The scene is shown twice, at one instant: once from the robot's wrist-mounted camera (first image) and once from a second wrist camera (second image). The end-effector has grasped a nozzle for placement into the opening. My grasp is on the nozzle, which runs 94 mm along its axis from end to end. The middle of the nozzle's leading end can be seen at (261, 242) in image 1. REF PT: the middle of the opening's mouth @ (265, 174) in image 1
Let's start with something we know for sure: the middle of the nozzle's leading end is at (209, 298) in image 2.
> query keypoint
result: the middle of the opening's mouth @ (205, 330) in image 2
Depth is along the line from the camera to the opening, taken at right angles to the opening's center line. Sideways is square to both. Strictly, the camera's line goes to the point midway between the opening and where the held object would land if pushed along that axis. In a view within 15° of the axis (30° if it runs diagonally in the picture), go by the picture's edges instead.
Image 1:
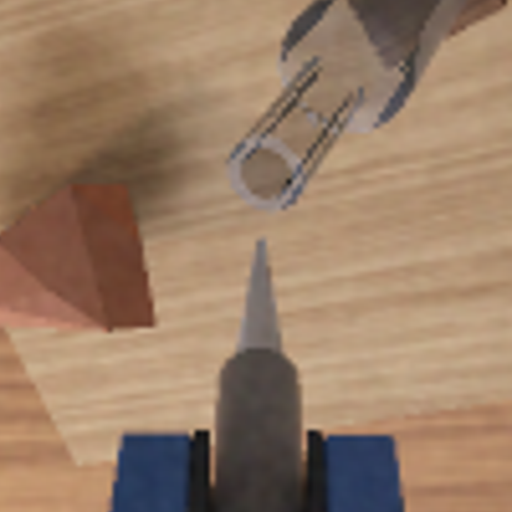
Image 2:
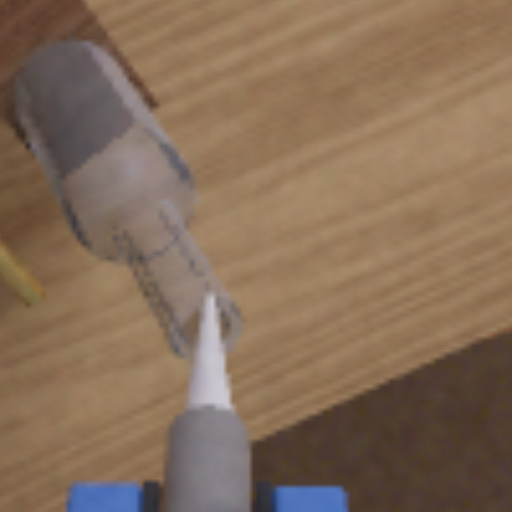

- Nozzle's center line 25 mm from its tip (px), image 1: (260, 309)
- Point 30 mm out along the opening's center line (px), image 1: (214, 243)
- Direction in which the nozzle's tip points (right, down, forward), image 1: [0.01, -0.56, 0.83]
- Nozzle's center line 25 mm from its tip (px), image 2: (208, 366)
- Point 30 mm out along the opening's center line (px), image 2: (252, 411)
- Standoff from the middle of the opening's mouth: 7 mm
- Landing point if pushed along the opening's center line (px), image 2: (200, 282)
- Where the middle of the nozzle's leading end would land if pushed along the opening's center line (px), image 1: (271, 226)
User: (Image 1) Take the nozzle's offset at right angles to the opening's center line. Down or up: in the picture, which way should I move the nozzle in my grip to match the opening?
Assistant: up
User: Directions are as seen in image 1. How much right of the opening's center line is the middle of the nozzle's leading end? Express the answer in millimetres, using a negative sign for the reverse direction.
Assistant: 1
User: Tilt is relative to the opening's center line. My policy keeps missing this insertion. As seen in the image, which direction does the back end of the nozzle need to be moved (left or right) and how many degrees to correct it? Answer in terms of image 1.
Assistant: Left, 16 degrees
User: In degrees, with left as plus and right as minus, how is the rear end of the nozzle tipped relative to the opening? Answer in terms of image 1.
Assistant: -16°
